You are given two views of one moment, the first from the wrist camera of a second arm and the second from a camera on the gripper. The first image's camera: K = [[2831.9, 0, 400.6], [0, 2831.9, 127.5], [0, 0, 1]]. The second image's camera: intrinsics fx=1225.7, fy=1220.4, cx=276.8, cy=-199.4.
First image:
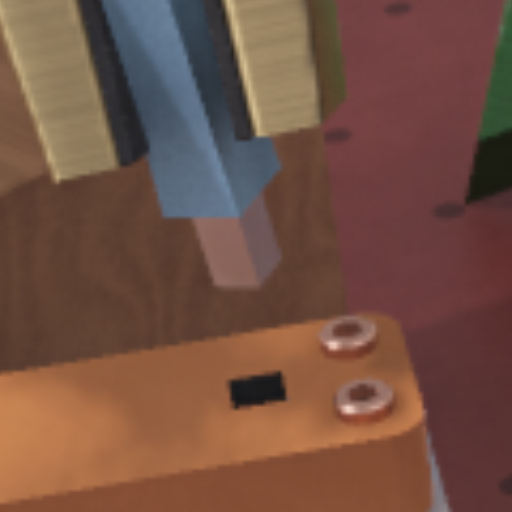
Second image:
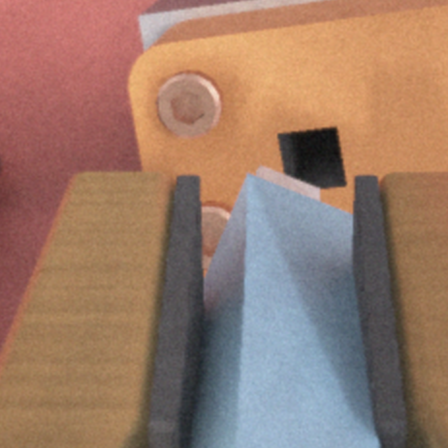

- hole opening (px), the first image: x=257, y=390
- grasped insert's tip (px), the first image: x=248, y=273
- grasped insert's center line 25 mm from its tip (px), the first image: x=175, y=44
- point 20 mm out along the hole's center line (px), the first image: x=230, y=214
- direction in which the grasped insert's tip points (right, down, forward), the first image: [0.25, 0.86, 0.44]
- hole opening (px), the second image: x=312, y=159
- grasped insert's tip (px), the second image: x=277, y=204
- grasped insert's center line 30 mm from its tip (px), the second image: x=277, y=423
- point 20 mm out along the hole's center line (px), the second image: x=280, y=251
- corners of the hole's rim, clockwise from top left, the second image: x=276, y=133, x=337, y=126, x=347, y=186, x=287, y=193
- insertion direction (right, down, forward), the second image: [0.14, -0.04, 0.99]
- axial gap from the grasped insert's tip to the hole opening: 14.0 mm
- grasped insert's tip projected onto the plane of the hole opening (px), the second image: x=299, y=147
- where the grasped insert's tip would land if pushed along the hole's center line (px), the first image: x=267, y=395
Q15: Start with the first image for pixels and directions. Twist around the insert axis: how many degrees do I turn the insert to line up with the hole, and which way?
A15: 31.8°, counterclockwise
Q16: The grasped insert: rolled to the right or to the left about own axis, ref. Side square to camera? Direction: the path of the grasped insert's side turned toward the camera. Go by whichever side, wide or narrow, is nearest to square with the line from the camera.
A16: left
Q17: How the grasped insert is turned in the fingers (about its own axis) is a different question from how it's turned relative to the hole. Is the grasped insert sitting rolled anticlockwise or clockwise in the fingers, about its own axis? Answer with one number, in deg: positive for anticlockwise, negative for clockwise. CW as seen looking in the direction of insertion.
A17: -22.1
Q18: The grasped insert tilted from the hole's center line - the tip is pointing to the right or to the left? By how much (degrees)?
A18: right, 7.9°
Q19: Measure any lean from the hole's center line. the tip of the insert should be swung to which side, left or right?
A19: left
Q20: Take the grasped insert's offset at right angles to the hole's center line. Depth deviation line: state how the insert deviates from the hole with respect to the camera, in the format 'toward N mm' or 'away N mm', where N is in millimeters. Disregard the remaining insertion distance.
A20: toward 1.2 mm
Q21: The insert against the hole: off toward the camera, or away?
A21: toward the camera
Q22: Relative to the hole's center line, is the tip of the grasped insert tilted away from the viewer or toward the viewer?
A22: toward
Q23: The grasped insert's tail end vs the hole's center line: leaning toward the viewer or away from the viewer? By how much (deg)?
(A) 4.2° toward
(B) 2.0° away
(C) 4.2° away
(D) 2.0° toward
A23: B
